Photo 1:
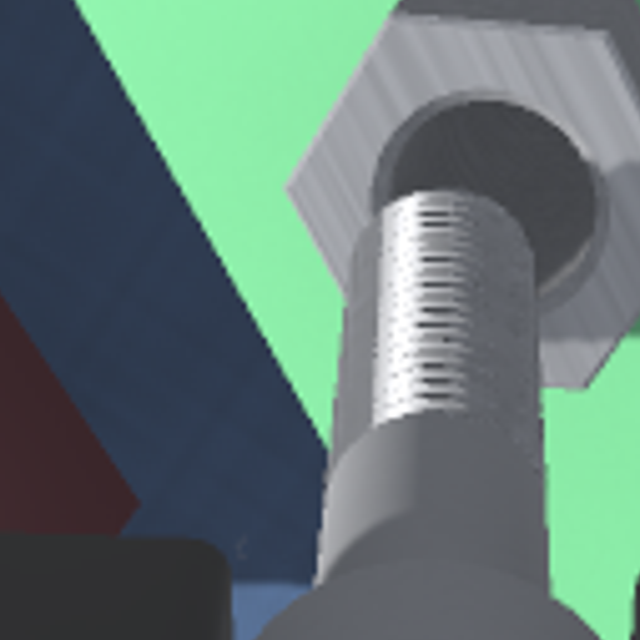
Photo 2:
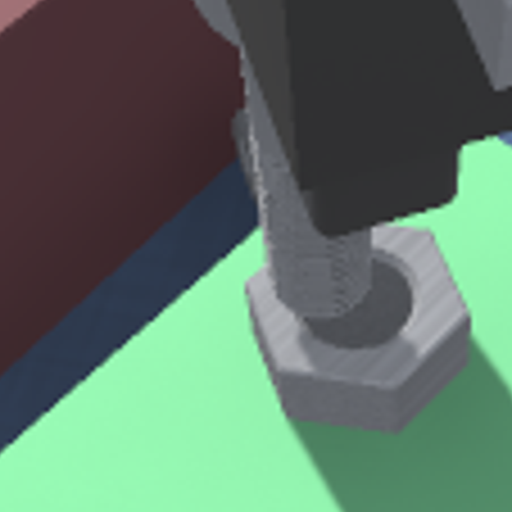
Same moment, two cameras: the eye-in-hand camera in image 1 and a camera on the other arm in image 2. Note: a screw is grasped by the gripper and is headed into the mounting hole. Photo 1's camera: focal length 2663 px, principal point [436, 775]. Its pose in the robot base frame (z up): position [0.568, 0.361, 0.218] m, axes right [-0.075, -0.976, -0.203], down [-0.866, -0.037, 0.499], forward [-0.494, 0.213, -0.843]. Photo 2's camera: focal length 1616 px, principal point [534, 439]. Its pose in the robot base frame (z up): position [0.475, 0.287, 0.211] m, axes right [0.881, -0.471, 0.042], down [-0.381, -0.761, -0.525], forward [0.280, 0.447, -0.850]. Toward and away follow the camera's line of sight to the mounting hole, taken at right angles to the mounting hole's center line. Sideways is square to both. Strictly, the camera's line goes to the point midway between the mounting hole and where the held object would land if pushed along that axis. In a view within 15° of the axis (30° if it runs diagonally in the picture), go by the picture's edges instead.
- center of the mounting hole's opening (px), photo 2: [356, 296]
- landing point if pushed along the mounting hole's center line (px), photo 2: [321, 290]
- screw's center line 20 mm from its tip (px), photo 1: [438, 406]
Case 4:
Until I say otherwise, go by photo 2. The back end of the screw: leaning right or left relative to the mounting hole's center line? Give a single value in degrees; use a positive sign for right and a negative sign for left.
2
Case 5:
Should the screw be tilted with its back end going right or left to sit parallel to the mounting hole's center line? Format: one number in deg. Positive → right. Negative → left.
-2
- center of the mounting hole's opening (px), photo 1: [489, 209]
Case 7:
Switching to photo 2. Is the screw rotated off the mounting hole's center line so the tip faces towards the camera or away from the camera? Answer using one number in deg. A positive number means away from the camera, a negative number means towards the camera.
11
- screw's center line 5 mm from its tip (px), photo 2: [318, 255]
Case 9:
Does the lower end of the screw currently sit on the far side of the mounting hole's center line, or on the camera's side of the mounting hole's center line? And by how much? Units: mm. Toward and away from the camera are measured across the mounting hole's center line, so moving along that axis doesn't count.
1.4 mm to the far side
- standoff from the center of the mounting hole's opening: 2.9 mm
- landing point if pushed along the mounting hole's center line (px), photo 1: [451, 259]
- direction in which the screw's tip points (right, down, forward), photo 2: [-0.10, 0.36, 0.93]
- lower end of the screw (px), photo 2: [320, 275]
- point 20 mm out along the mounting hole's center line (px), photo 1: [423, 322]
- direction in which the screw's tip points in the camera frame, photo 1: [0.01, -0.53, 0.85]
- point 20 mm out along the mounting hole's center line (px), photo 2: [346, 183]
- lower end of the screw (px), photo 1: [442, 274]
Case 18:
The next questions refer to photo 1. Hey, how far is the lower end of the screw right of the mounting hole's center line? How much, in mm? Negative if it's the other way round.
-0.4
